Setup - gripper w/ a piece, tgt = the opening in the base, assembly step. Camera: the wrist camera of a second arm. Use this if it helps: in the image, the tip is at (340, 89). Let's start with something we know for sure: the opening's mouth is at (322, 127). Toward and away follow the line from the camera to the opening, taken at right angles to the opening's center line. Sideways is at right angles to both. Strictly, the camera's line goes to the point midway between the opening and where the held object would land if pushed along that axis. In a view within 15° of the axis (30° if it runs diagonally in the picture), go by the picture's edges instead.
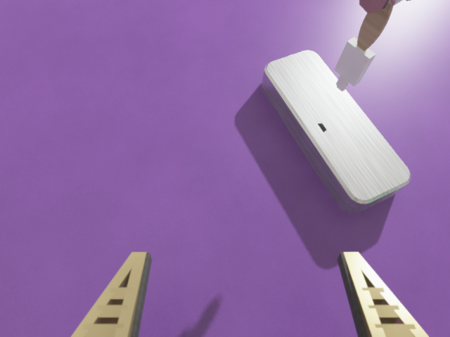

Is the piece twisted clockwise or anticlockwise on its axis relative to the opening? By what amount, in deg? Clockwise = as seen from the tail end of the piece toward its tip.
Hard to tell from this view: probably between 7.0° clockwise and 23.0° anticlockwise. A closer look or another angle would help.

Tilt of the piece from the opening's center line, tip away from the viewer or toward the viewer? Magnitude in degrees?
0.0°

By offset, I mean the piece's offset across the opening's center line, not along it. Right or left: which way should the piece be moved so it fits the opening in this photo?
right

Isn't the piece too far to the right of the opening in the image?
No

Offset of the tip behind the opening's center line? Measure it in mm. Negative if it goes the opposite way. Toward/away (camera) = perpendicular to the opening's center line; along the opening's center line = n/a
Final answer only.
+0.7

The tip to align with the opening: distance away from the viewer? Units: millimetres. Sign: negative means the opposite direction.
-0.7
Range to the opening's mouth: 16.7 cm
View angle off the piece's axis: 44.7°
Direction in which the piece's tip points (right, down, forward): [-0.05, 0.45, 0.89]
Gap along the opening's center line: 25.7 mm
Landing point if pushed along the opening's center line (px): (321, 125)
